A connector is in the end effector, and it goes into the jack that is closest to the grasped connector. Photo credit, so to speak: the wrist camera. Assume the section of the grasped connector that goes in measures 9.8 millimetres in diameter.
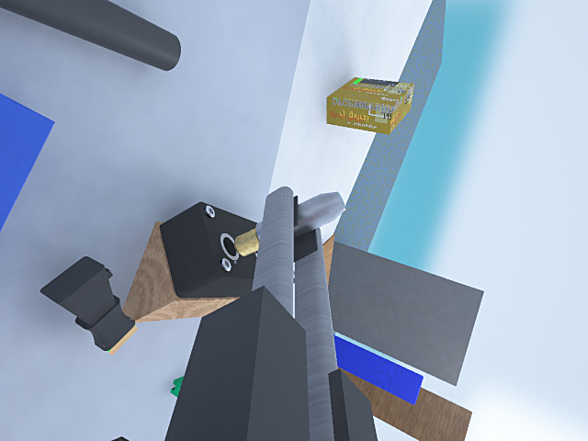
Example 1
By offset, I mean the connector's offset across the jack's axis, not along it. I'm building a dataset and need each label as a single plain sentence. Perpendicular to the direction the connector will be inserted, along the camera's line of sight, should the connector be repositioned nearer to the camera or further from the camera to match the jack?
It should be repositioned further from the camera.
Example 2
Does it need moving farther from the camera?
Yes.
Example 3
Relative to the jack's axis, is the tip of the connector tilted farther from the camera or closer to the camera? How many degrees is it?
closer, 0.4 degrees
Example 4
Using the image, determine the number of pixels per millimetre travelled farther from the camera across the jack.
0.9
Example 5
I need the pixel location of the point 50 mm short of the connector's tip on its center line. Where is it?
(334, 203)
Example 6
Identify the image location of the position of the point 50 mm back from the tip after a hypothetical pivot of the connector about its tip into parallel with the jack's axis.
(332, 199)
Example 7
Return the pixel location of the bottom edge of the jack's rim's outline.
(234, 256)
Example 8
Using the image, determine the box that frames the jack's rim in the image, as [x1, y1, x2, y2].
[223, 237, 236, 256]
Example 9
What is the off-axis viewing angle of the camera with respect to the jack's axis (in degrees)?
62.8 degrees
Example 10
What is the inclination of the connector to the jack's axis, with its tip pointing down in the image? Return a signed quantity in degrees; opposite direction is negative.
-2.6
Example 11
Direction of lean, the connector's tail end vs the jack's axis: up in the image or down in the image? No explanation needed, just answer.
down
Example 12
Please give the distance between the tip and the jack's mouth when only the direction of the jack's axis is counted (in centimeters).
0.65 cm
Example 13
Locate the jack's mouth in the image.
(229, 246)
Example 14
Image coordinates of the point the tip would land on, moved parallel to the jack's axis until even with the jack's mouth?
(227, 253)
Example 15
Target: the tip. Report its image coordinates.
(238, 247)
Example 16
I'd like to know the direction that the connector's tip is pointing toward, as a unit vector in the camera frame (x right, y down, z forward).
[-0.88, 0.40, 0.27]
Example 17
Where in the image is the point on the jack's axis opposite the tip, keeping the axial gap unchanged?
(240, 241)
